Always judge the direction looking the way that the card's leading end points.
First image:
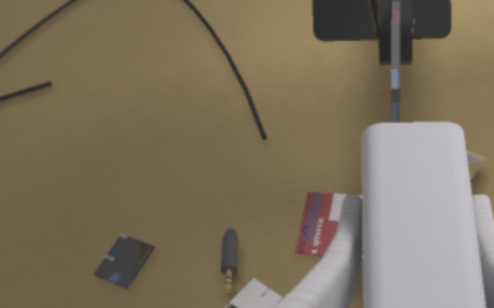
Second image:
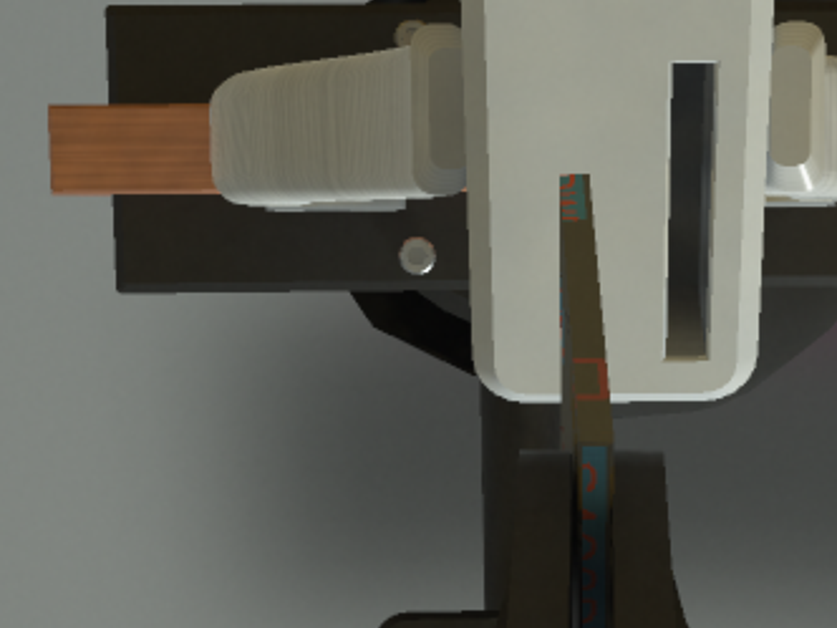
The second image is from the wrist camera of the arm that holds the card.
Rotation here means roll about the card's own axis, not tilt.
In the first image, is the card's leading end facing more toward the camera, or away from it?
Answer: Toward

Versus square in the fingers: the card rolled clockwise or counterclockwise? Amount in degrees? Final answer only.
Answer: 0 deg

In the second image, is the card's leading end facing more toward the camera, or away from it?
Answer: Away
